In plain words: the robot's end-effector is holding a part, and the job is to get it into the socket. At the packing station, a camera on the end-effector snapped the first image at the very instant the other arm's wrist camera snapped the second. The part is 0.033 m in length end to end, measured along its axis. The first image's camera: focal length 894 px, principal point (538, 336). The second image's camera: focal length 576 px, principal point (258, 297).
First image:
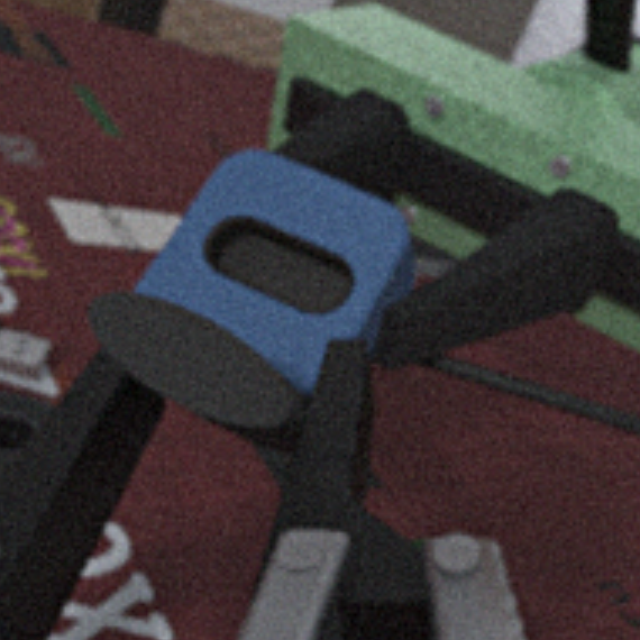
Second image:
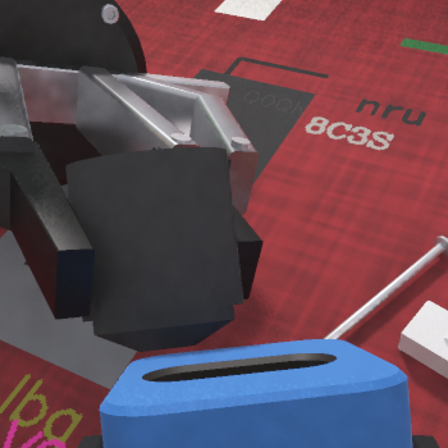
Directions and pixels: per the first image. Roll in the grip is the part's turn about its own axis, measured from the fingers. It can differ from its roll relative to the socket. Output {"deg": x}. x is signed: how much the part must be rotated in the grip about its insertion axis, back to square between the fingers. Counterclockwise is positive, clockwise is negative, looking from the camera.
{"deg": 29}
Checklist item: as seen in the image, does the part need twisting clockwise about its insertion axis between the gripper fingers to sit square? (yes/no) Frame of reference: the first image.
No
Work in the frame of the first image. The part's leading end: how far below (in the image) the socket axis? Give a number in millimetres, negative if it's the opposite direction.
24.7
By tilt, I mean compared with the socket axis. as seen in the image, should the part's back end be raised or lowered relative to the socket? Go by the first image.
it should be raised.
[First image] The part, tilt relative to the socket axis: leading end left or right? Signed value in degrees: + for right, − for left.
1
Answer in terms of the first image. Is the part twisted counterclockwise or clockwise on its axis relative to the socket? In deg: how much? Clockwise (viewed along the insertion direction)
clockwise, 4°
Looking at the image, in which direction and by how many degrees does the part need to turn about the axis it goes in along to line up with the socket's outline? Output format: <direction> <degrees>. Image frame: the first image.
counterclockwise 4
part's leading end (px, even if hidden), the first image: (265, 412)
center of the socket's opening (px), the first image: (278, 263)
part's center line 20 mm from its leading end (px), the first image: (223, 382)
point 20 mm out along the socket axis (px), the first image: (245, 202)
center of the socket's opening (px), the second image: (240, 366)
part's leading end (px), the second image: (167, 348)
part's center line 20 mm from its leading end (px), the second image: (154, 231)
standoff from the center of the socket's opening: 0.4 mm
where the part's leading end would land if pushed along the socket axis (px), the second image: (167, 350)
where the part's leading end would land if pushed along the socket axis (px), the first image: (265, 412)
